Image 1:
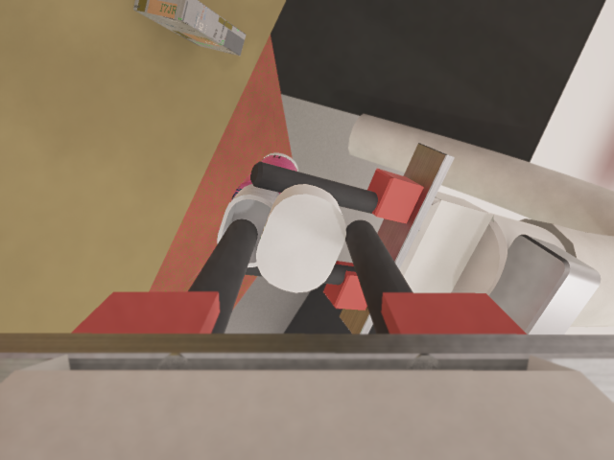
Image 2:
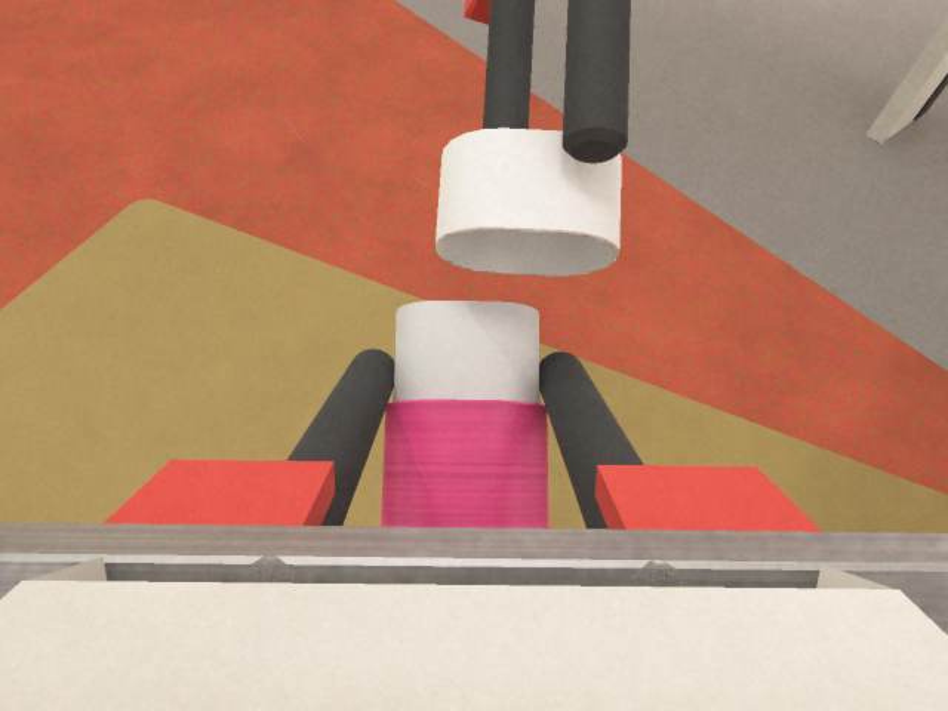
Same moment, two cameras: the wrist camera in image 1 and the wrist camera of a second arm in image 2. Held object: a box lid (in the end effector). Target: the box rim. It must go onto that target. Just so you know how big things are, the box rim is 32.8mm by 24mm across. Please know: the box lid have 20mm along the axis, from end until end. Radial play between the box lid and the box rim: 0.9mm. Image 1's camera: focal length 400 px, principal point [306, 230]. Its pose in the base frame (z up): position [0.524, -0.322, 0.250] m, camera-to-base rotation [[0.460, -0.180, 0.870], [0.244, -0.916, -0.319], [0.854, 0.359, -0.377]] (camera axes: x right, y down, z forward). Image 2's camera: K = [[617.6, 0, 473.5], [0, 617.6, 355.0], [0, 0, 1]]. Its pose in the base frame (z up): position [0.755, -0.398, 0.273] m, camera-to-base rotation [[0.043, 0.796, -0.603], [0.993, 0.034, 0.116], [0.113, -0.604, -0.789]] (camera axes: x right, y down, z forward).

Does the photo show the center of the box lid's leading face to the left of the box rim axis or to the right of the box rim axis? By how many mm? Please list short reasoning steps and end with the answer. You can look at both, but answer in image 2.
Leading end at [525, 255], box rim at [467, 315]
Gap along the axis ≈ 7.6 mm
Pushed straight on, it lands at [526, 291]
Its miss has a component of 57.8 px to the right
Scale that way ≈ 4.62 px/mm
Offset = 57.8 / 4.62 = 12.5 mm
=> 12.5 mm right

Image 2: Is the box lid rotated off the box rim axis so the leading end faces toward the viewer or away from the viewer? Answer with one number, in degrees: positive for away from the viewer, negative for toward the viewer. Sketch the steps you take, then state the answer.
Leading end at [525, 255]
10 mm back along its center line: [528, 208]
If it were straight, that would be at [525, 208]
The difference has a component of 0.5 px toward the viewer
At about 2.06 px/mm, that's 0.5 / 2.06 = 0.2 mm
Its tail end leans asin(0.2 / 10) = 1° that way, so its leading end points away from the viewer
=> +1

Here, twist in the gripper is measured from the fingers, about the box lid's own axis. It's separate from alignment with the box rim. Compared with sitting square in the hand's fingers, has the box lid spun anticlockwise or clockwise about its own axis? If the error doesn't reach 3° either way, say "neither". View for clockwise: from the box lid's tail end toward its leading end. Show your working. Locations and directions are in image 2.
Across its leading end, its midline runs from [435, 250] to [617, 259]
Square in the fingers, that would run from [439, 239] to [604, 269]
So it's rolled about 22° clockwise
=> Clockwise

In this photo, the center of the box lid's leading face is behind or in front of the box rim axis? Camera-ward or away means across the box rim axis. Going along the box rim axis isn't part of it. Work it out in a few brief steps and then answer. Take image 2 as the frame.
Image 2: leading end at [525, 255], box rim at [467, 315]
Image 1: leading end at [300, 229], box rim at [248, 232]
Let g be the gap along the axis, d the offset away from image 2's camera, and s the offset to the right in image 2
s ≈ 12.5 mm
In image 2 it looks 12.4 mm out along the axis: 0.97 g - 0.25 d + 0.01 s = 12.4
In image 1 it looks 18.0 mm across the axis (right is positive): -1.0 d - 0.09 s = 18.0
Solving: g = 7.7 mm, d = -19.1 mm
=> In front

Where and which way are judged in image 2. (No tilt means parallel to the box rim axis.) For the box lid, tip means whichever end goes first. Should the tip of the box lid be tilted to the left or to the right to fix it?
The tip should be tilted to the right.
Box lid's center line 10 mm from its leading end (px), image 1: [300, 237]
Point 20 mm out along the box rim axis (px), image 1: [239, 249]
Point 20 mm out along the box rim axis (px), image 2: [469, 233]
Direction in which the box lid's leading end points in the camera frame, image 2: [-0.06, 0.98, -0.16]
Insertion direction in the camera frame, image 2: [-0.01, 0.98, -0.19]
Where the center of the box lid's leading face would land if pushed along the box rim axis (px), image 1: [301, 223]

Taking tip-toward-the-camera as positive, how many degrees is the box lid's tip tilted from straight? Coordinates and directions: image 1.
-3 degrees

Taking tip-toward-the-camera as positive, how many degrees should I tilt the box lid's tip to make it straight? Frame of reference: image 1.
3 degrees
